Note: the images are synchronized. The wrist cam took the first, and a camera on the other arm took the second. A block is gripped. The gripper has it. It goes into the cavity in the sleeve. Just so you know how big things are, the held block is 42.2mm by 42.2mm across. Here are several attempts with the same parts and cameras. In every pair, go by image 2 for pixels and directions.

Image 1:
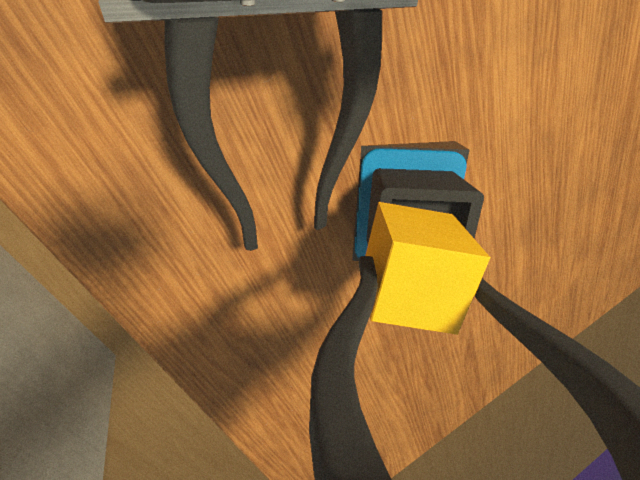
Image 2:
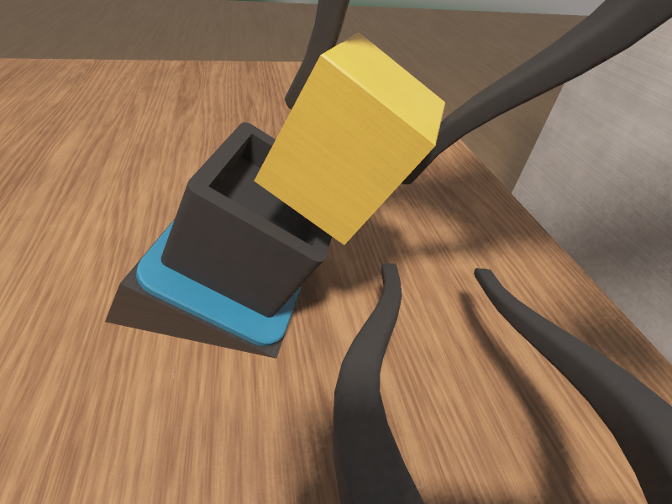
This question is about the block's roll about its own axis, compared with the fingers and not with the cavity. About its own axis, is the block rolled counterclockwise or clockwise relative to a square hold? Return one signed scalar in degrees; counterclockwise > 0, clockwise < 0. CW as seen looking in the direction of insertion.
-6.8
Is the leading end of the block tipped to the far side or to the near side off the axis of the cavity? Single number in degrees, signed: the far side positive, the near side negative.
0.0
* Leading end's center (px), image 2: [317, 188]

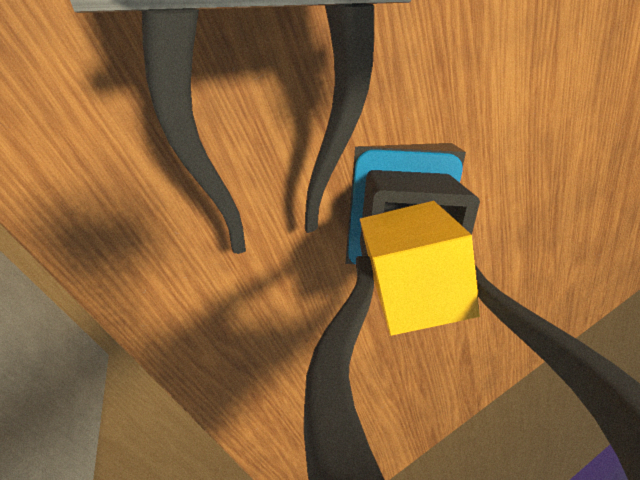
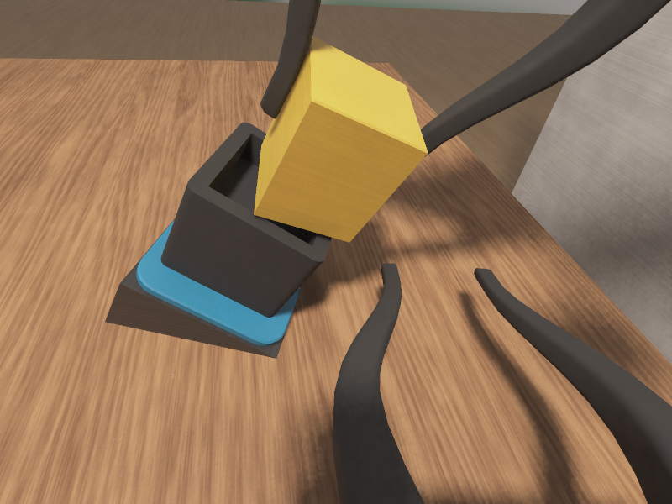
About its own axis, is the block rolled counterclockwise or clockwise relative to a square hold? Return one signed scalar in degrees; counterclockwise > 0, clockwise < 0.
17.2
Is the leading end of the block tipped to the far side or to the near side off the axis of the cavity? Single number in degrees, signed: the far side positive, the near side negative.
2.6
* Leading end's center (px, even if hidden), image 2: [303, 193]

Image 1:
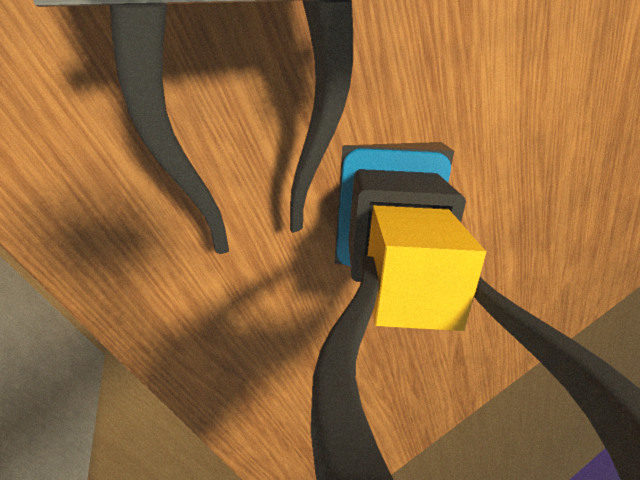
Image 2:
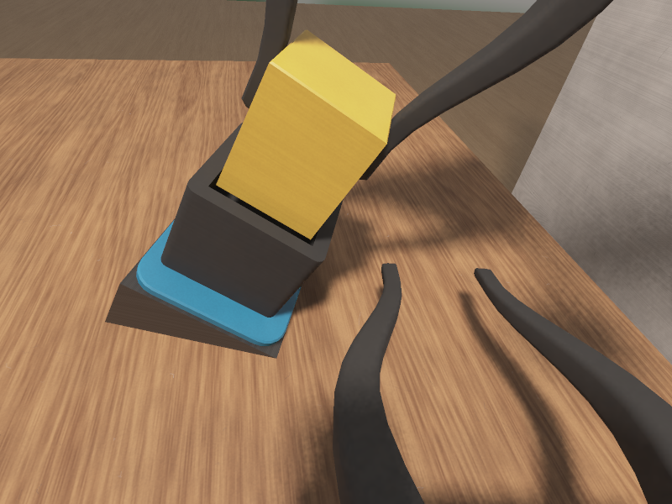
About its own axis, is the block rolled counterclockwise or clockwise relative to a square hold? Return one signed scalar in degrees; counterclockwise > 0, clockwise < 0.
0.0
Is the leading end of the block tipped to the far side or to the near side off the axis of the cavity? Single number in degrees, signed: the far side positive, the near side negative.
0.0
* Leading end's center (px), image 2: [280, 185]

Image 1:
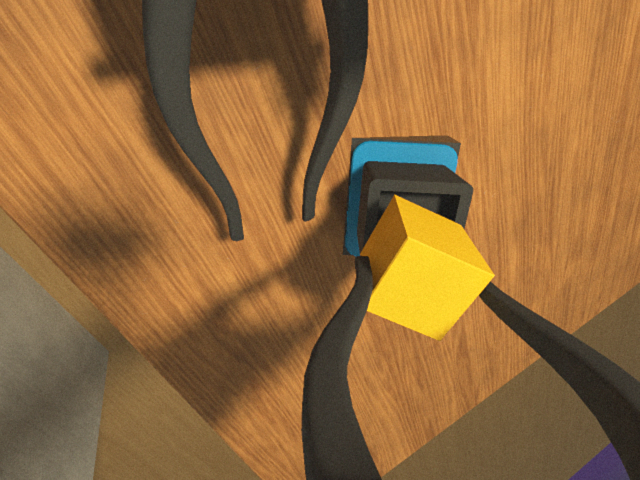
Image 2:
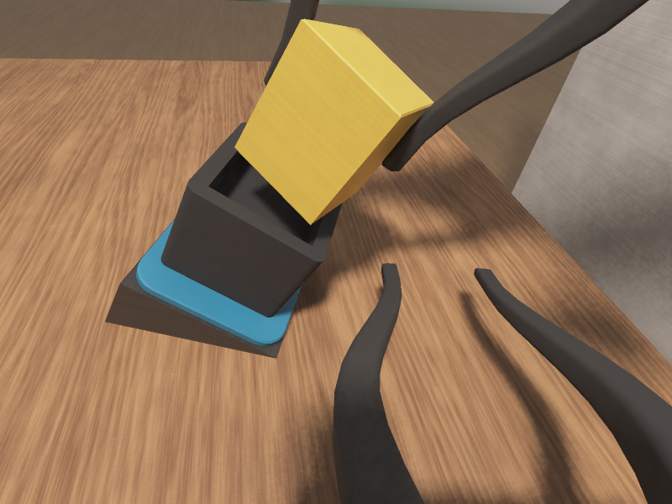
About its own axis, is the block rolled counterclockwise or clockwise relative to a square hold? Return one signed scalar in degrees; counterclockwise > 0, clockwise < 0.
-21.3
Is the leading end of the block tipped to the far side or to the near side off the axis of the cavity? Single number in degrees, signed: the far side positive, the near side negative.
-2.5
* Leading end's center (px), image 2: [300, 173]
